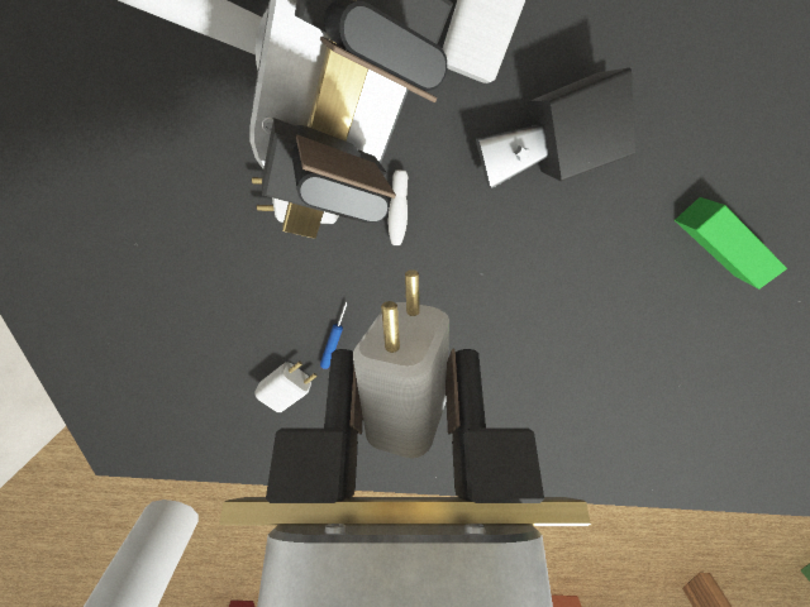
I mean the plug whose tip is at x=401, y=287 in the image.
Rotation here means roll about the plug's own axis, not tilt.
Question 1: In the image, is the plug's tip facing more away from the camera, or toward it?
Toward

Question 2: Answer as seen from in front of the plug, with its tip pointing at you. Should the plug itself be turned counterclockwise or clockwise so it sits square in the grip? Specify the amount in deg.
Counterclockwise, 20 degrees

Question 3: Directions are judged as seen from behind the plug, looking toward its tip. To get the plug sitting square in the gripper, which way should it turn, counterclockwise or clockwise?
Clockwise

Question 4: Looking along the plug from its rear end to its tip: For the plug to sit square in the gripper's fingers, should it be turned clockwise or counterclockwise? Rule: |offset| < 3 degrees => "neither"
Clockwise

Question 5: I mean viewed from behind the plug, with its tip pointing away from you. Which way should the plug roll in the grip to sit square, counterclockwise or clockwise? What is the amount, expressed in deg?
Clockwise, 20 degrees
